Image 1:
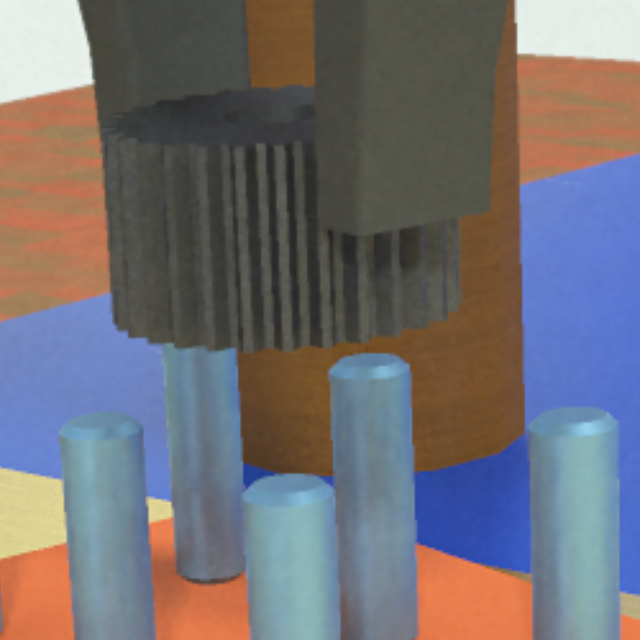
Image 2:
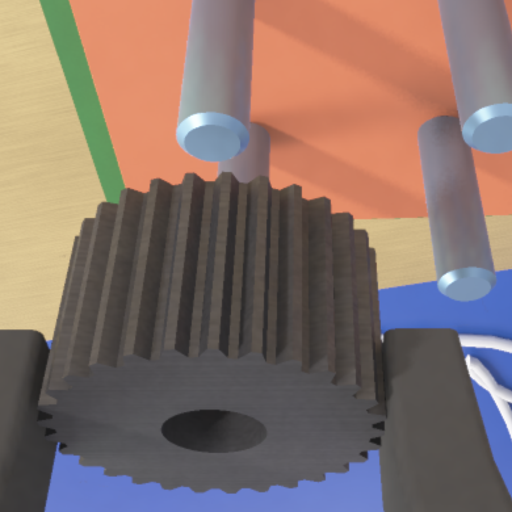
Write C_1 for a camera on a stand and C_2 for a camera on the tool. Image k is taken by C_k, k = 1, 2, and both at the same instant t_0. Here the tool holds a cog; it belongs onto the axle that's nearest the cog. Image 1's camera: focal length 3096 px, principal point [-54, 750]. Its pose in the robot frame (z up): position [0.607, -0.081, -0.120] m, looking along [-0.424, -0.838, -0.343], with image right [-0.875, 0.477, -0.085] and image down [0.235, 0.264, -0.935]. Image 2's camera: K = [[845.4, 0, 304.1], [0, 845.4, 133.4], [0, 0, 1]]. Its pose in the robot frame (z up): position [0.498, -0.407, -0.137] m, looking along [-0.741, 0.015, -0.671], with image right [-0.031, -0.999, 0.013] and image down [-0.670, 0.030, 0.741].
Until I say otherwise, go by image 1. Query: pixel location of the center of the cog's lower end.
[285, 309]
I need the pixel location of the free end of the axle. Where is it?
[287, 483]
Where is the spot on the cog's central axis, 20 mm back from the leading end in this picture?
[279, 146]
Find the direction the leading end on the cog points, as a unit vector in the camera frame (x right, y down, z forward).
[0.08, 0.93, 0.35]
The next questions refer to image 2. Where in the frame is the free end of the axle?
[212, 143]
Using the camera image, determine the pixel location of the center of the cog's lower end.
[226, 267]
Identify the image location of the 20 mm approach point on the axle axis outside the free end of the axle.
[203, 250]
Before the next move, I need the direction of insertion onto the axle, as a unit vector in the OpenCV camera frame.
[-0.01, -0.74, 0.67]
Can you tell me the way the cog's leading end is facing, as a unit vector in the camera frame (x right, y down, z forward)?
[0.00, -0.74, 0.67]
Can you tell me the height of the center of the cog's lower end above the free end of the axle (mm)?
21 mm
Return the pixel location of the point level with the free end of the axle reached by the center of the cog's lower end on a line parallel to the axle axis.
[232, 155]
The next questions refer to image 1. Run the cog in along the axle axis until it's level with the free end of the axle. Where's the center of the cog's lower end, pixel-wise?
[293, 474]
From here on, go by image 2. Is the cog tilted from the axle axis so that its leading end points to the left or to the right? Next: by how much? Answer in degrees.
right, 0.7 deg
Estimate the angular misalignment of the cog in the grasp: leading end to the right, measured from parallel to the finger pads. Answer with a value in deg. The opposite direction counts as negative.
0.7
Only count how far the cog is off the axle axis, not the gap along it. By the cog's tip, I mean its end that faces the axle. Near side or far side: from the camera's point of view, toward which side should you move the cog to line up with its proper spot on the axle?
Near side
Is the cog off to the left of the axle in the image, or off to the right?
It's off to the right.
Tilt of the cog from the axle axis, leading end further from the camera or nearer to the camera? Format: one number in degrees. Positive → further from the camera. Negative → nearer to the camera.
-0.1
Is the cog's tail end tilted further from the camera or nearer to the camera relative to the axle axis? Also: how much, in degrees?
further, 0.1 deg
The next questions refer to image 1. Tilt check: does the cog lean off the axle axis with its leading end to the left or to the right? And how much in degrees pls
left, 0.4 deg
